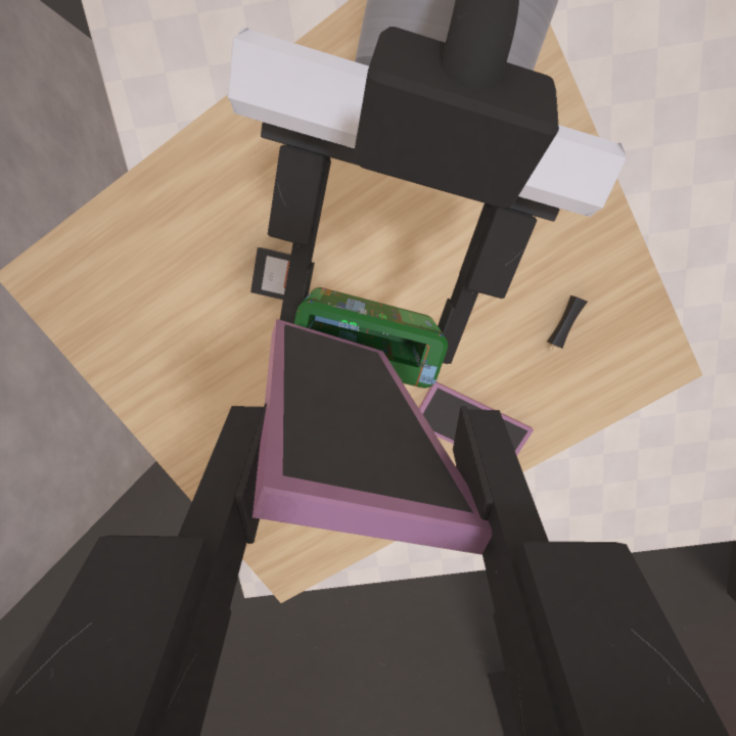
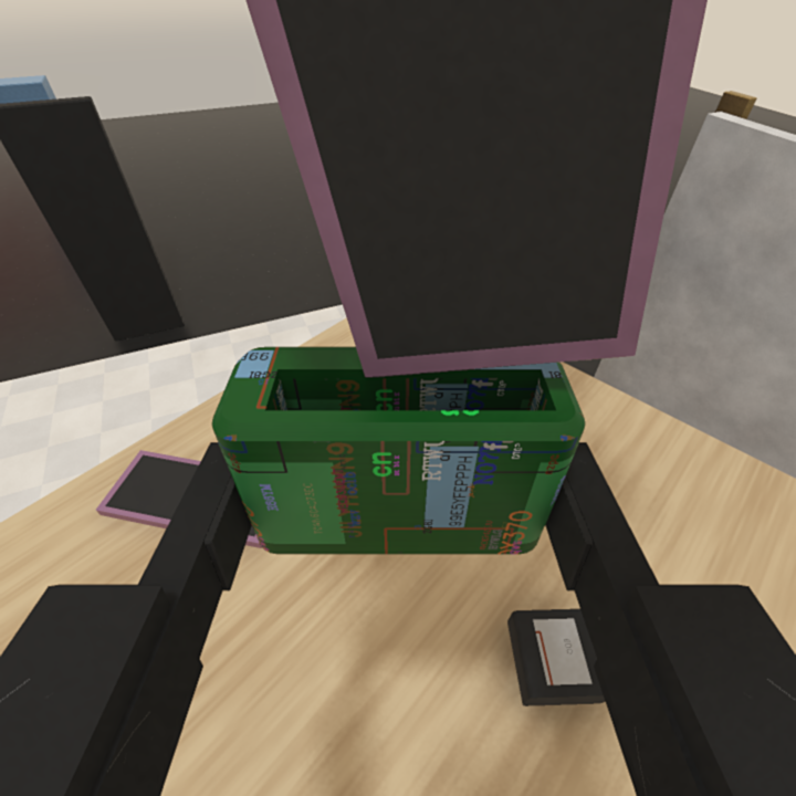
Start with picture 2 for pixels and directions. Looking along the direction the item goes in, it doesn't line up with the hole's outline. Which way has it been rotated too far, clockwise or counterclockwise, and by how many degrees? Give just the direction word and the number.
clockwise 6
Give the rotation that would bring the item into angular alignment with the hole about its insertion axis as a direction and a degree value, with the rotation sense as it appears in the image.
anticlockwise 6 deg
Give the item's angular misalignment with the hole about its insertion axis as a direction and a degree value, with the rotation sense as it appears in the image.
clockwise 6 deg
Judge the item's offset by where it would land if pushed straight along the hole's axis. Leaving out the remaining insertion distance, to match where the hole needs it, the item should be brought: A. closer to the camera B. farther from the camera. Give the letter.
A
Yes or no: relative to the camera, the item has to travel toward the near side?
Yes
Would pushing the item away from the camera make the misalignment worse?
Yes
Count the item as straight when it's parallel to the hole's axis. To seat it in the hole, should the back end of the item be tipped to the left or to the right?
right
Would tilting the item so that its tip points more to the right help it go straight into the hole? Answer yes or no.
no
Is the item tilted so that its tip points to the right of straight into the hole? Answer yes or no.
yes
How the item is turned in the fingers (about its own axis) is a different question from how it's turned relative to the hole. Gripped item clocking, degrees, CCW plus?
-20°
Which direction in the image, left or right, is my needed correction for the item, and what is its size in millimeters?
Left, 15 mm
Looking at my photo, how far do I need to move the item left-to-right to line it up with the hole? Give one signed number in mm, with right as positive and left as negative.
-15 mm
